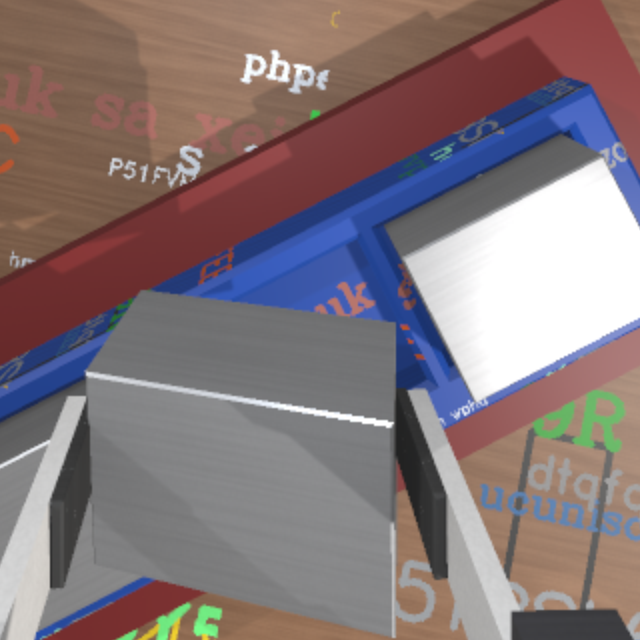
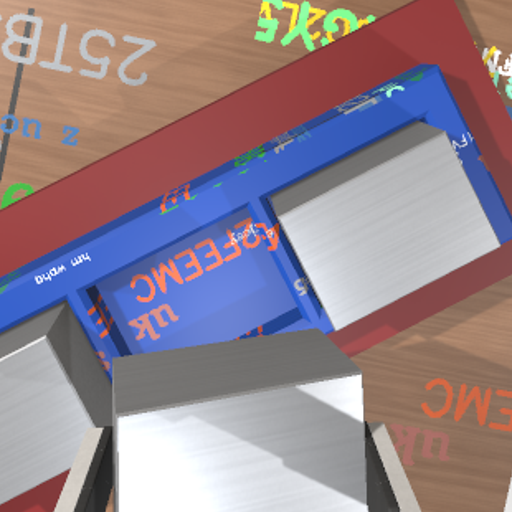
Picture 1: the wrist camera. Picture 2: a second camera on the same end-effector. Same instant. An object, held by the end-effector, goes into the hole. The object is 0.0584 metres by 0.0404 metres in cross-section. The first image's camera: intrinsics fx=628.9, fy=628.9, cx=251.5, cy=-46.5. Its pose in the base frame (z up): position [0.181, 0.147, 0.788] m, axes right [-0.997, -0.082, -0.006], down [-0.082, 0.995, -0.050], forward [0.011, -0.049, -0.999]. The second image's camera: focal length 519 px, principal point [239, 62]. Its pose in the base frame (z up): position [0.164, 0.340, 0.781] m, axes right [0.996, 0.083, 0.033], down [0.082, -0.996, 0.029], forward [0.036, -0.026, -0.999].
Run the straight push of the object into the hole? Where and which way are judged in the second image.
No. Tilt the object's tail end 12.9° left and 8.0° to the far side, pivoting on its leading end. Roll it 26.2° counterclockwise, as seen from its tail end. Shift the object 9.8 mm left and 13.5 mm to the near side. Then guide it straight in.
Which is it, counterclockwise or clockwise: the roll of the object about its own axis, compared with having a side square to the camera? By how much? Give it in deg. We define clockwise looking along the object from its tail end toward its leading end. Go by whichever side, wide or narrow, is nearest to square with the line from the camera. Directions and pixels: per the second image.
clockwise, 21.4°
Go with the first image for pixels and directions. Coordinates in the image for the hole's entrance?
[295, 363]
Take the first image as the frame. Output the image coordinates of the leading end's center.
[264, 388]
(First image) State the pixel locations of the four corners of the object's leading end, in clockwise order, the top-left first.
[144, 290], [393, 323], [394, 494], [150, 447]
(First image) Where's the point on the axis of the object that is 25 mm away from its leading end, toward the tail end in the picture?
[236, 487]
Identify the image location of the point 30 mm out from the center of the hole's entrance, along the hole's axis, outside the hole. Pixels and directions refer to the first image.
[303, 440]
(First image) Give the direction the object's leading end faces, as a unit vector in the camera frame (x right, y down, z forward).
[0.24, -0.08, 0.97]
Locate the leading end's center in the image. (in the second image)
[221, 417]
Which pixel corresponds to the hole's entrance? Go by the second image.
[194, 307]
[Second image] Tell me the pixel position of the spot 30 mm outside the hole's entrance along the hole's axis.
[189, 360]
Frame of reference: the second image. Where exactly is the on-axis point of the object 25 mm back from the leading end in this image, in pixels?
[246, 479]
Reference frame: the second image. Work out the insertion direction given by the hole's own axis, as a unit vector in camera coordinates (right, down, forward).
[-0.03, -0.03, 1.00]
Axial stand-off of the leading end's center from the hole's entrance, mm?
33.8 mm
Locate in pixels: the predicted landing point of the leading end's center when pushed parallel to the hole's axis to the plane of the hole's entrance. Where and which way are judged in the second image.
[221, 347]
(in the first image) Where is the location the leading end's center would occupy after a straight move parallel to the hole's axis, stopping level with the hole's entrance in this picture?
[263, 311]
